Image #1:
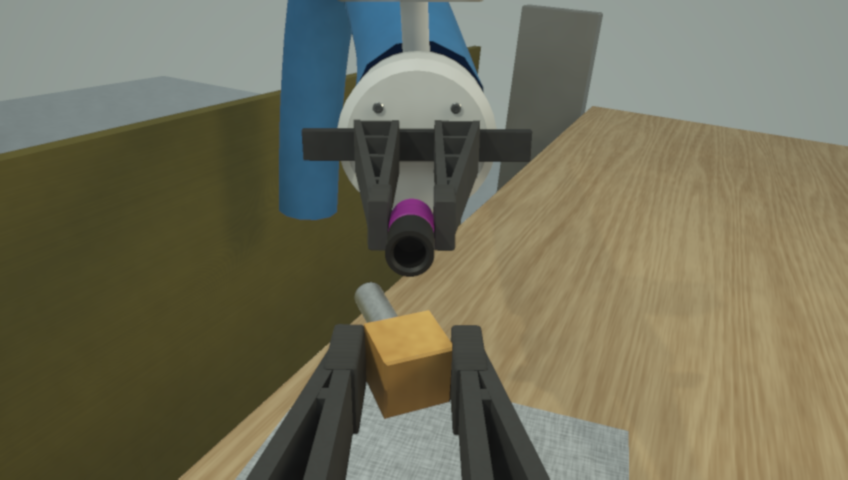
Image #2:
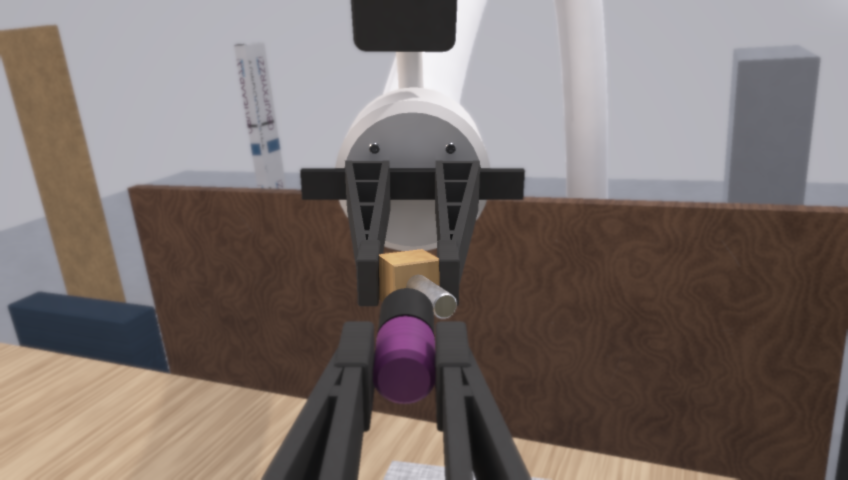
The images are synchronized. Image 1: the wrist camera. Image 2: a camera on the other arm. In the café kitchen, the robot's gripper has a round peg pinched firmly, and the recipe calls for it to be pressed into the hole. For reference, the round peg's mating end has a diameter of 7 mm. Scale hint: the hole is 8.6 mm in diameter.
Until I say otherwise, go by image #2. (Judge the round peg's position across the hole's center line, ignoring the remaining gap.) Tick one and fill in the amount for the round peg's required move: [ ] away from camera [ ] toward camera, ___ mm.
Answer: Toward camera, 5 mm

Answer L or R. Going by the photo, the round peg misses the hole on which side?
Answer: R

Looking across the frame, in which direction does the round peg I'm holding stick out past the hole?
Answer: To the right.

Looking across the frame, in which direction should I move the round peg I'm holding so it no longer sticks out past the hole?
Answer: To the left.

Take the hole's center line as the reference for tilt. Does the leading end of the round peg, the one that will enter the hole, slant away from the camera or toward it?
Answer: toward

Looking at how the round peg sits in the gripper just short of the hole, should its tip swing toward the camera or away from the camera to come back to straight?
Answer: Its tip should swing 8° away from the camera.

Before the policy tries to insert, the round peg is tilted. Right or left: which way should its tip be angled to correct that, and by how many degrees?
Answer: Left, 22 degrees

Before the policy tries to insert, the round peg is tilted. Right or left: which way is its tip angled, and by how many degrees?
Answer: Right, 22 degrees

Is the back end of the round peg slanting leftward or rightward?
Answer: It slants leftward.
